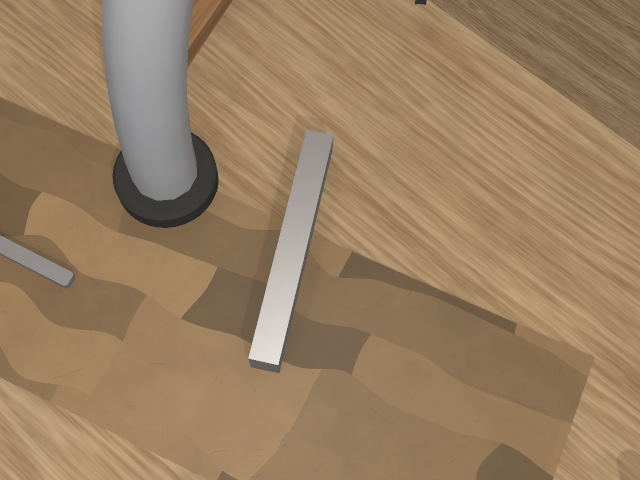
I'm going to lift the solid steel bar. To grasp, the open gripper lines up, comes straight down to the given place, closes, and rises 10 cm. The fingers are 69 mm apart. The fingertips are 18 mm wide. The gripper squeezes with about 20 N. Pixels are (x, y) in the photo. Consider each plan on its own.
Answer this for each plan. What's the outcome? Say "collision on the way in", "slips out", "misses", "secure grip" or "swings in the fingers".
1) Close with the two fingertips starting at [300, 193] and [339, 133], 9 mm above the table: collision on the way in
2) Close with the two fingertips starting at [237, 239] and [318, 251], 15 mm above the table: secure grip
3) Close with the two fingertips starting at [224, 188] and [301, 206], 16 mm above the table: collision on the way in
